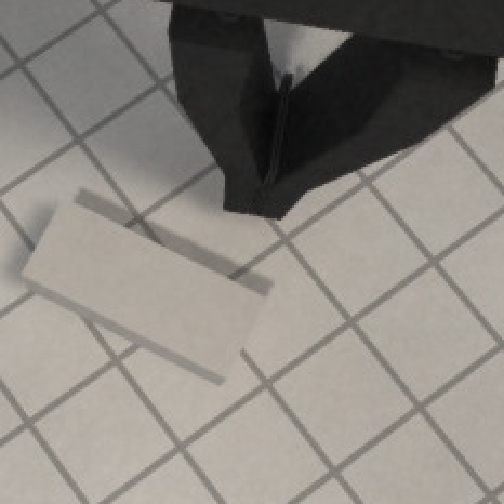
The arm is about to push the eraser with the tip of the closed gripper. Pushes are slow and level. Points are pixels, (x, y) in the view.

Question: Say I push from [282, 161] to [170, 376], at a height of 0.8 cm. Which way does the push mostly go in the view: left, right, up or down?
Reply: down

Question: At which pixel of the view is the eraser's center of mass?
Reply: [142, 293]

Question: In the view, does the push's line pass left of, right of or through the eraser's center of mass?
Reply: Right of it

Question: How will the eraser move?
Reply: It slides, and turns clockwise by about 60° (seen from above).
